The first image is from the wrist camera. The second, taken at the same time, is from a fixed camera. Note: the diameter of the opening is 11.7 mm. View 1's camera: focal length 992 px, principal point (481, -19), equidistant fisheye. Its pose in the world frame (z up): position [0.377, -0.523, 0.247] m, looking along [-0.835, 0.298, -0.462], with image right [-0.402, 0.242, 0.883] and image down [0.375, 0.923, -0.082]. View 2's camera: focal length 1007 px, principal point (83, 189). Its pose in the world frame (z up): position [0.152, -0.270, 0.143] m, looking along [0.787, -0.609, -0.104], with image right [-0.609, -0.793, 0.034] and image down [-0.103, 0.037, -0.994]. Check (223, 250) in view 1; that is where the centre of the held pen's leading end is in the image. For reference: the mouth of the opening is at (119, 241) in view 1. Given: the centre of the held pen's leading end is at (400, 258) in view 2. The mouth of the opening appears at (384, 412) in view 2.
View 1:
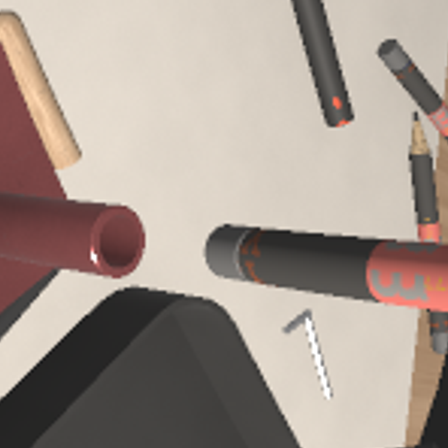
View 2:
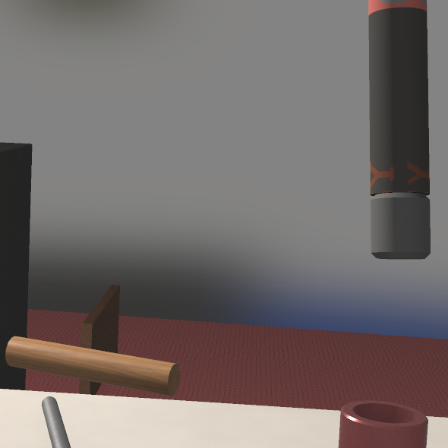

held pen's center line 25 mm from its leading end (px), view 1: (305, 261)
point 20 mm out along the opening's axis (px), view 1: (184, 250)
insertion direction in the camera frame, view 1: [-0.88, 0.08, 0.46]
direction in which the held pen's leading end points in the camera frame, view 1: [-0.77, 0.12, 0.63]
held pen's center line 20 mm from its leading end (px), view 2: (399, 152)
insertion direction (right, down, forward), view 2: [-0.03, 0.99, 0.10]
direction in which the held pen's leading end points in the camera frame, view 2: [-0.02, 0.99, -0.10]
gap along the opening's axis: 30 mm
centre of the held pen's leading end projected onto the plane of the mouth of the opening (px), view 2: (390, 414)
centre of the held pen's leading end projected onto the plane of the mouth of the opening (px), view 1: (123, 238)
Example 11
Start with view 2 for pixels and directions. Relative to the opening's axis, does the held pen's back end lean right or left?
left
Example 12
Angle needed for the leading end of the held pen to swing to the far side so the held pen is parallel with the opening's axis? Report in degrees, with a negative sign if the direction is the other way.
11
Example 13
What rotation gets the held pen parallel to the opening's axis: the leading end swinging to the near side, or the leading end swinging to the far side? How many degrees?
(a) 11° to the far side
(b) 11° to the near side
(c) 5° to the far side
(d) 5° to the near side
a
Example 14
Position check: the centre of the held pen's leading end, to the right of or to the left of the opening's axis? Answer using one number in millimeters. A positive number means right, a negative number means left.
1
